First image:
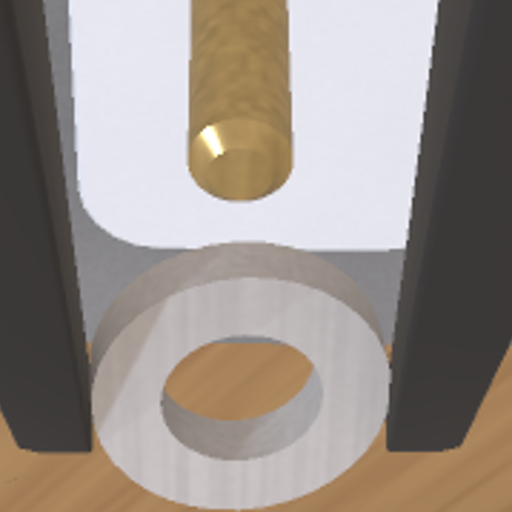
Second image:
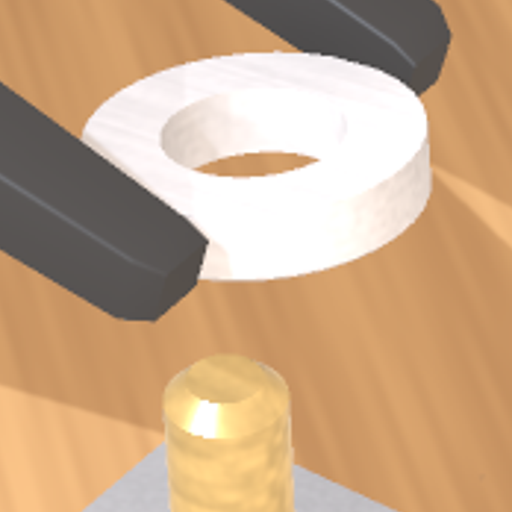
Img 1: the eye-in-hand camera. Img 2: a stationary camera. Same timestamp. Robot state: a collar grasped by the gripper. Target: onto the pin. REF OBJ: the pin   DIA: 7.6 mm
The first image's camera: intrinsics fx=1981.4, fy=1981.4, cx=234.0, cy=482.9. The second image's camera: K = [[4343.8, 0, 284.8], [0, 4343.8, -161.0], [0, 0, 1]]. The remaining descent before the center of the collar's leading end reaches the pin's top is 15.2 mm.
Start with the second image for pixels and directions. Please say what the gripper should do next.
Swing the collar's rear end 8 deg toward the camera, pivoting on its leading end. Shift the collar 2.6 mm left and 2.5 mm away from the camera. Then push it straight on.
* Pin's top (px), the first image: (240, 174)
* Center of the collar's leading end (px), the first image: (236, 359)
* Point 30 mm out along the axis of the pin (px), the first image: (243, 488)
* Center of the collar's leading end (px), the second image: (258, 196)
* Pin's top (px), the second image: (225, 378)
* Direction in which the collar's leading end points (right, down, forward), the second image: [0.07, 0.91, 0.41]
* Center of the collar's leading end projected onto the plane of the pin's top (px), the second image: (269, 402)
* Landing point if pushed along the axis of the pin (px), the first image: (235, 212)

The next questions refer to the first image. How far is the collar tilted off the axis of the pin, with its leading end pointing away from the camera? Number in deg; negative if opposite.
6

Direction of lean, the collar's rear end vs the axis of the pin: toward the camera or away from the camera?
Toward
